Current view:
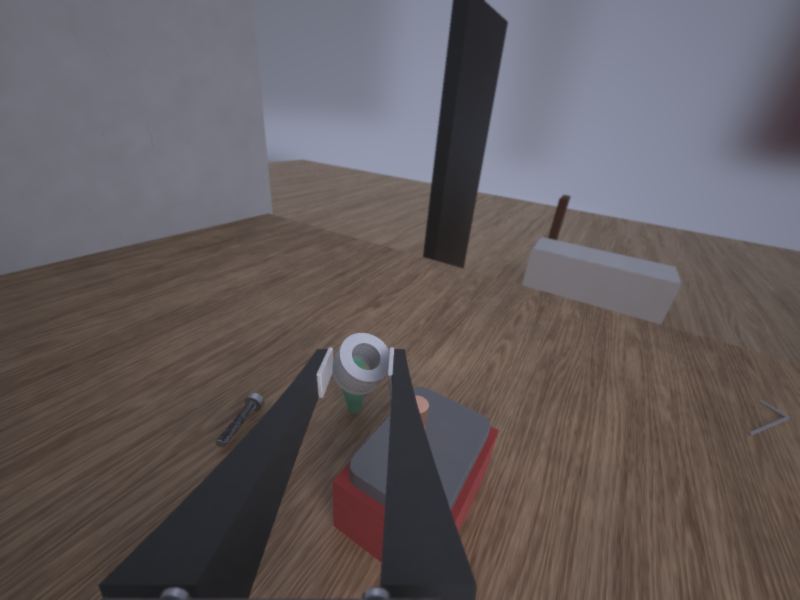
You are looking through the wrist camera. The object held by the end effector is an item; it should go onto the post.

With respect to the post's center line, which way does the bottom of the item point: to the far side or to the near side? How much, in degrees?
Far side, 21°
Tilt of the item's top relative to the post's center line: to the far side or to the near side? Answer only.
Near side
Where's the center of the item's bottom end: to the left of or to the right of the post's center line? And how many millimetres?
Left, 36.4 mm
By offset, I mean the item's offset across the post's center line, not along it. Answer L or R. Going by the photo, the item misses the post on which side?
L
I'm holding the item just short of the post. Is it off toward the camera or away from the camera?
It's off toward the camera.
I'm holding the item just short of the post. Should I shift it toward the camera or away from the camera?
I should shift it away from the camera.
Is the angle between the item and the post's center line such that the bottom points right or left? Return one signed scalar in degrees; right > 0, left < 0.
-20
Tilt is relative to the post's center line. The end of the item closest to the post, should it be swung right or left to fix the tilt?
It should be swung right.
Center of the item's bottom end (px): (356, 370)
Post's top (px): (416, 404)
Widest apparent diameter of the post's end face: 24 px
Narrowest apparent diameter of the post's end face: 17 px
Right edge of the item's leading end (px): (380, 376)
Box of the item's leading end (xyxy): [331, 348, 380, 395]
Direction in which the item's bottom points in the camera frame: [-0.40, 0.59, 0.71]
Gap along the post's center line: 30.2 mm
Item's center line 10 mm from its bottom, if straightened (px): (356, 356)
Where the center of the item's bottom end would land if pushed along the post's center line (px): (355, 410)
